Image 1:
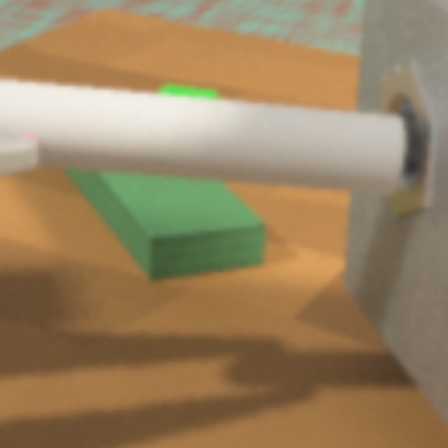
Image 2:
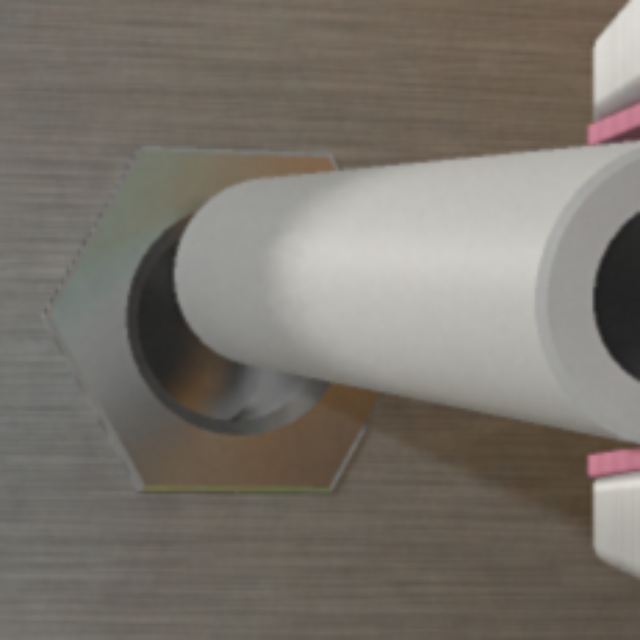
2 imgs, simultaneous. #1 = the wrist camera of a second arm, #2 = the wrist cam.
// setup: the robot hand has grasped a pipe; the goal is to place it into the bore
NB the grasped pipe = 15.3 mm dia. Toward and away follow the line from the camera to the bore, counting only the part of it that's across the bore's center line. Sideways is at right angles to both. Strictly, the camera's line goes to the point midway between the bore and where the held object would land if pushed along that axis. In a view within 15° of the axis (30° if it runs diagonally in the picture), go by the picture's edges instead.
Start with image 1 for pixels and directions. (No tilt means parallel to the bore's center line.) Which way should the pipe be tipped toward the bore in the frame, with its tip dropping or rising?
rising
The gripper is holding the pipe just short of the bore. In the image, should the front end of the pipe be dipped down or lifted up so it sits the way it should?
up
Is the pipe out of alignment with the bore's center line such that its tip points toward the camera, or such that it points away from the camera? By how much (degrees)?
Toward, 7°
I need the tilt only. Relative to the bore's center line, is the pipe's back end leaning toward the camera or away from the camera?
Away
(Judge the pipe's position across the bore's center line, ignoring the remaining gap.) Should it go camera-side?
No.
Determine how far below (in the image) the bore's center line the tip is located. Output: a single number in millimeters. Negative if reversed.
2.7
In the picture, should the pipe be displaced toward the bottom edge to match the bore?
No
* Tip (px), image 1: (394, 156)
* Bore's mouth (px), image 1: (401, 141)
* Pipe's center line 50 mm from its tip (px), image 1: (139, 133)
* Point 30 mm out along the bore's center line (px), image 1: (255, 151)
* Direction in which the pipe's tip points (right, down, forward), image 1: [0.99, 0.06, 0.14]
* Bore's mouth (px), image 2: (237, 320)
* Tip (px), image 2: (266, 272)
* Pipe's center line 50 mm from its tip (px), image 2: (470, 283)
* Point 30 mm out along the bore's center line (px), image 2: (379, 263)
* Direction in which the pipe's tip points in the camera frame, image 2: [-0.09, -0.17, 0.98]
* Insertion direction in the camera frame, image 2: [-0.18, 0.00, 0.98]
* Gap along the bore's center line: 2.7 mm
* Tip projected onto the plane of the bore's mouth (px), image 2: (255, 277)
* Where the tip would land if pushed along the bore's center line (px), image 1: (407, 155)
